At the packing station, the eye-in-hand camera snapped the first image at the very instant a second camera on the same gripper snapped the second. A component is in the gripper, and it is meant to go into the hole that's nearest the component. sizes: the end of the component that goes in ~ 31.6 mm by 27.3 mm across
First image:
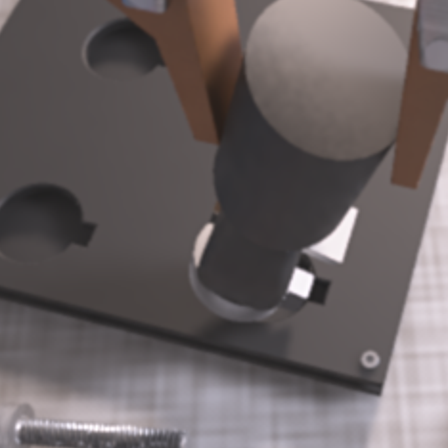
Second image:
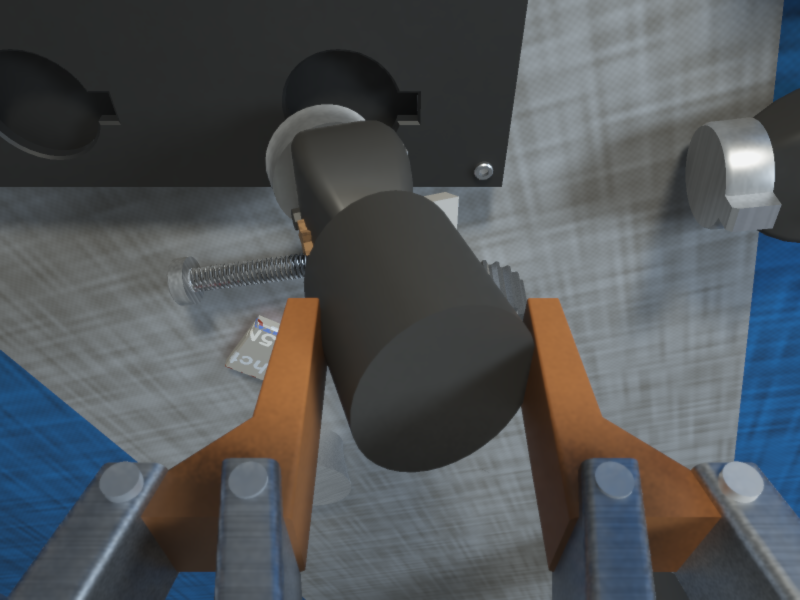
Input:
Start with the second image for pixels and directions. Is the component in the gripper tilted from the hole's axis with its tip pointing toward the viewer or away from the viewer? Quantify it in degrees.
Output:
8 degrees away

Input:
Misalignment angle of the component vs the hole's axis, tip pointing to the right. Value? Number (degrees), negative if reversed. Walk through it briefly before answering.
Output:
Tip at (321, 157)
50 mm back along its center line: (387, 285)
If it were straight, that would be at (298, 309)
The difference has a component of 84.7 px to the right
At about 5.49 px/mm, that's 84.7 / 5.49 = 15.4 mm
Its tail end leans asin(15.4 / 50) = 18° that way, so its tip points to the left
Answer: -18

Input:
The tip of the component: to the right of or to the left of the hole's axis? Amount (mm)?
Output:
3.2 mm left

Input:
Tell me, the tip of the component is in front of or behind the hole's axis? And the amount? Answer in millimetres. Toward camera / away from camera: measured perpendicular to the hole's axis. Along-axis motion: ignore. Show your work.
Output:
The second image: tip at (321, 157), hole at (342, 108)
The first image: tip at (238, 278), hole at (266, 278)
Let g be the gap along the axis, d the offset away from the second image's camera, and s the offset to the right in the second image
s ≈ -3.2 mm
In the second image it looks 11.8 mm out along the axis: 0.49 g + 0.87 d + 0.02 s = 11.8
In the first image it looks 1.4 mm out along the axis: 0.5 g - 0.68 d - 0.54 s = 1.4
Solving: g = 10.1 mm, d = 7.9 mm
Answer: 7.9 mm behind
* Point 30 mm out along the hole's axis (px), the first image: (255, 218)
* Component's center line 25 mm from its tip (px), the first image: (260, 231)
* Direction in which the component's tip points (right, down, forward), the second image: [-0.33, -0.63, 0.71]
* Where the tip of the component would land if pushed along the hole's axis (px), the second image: (325, 134)
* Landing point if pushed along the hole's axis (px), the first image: (243, 295)

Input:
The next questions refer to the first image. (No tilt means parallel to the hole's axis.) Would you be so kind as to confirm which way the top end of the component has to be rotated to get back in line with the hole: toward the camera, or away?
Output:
Away
